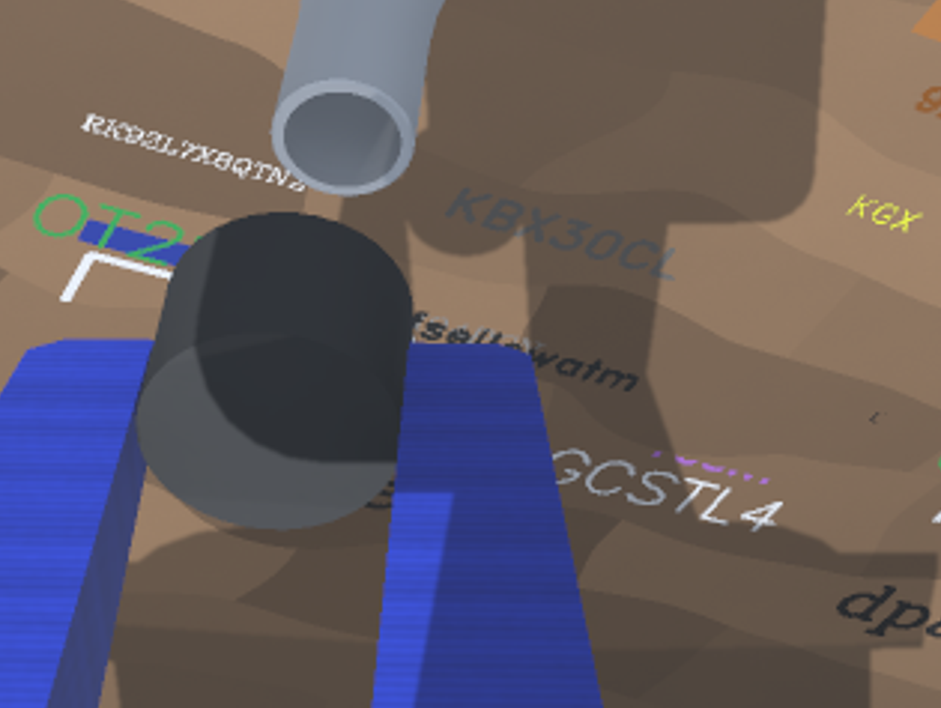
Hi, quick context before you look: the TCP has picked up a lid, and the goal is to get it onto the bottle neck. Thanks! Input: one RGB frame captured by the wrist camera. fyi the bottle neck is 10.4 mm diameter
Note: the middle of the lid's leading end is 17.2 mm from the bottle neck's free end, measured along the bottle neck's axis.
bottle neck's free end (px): (342, 140)
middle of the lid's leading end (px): (290, 306)
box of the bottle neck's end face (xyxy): [270, 81, 414, 197]
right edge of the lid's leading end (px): (411, 326)
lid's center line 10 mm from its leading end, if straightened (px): (266, 420)
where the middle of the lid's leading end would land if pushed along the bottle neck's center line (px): (325, 143)

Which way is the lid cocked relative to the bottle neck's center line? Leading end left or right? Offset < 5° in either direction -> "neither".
neither

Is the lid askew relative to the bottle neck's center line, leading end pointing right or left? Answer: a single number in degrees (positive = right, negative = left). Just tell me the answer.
-2
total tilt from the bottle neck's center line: 2°
